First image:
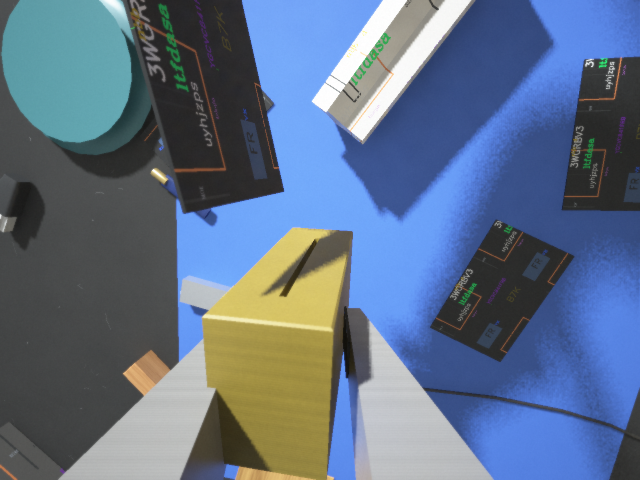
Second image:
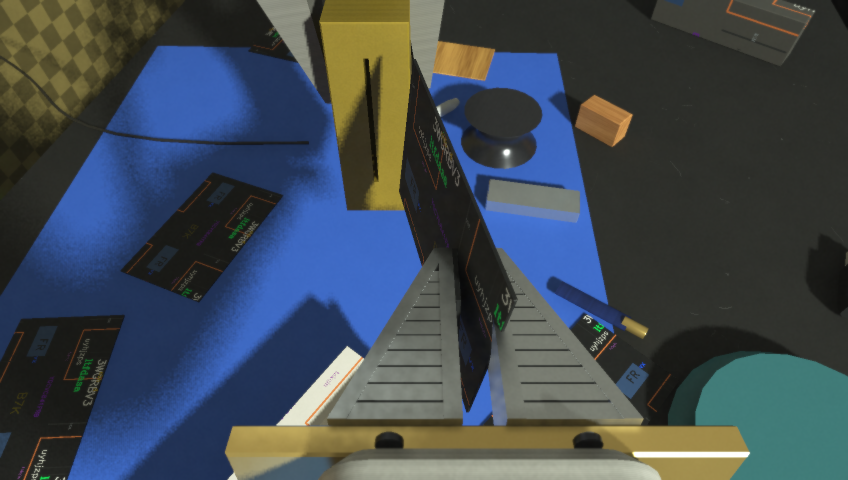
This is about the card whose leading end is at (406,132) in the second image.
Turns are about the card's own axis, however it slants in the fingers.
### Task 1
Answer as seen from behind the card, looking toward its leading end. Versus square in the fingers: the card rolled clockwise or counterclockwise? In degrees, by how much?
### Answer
Clockwise, 7 deg
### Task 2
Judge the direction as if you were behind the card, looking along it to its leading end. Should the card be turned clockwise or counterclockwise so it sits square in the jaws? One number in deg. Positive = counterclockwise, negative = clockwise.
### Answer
7
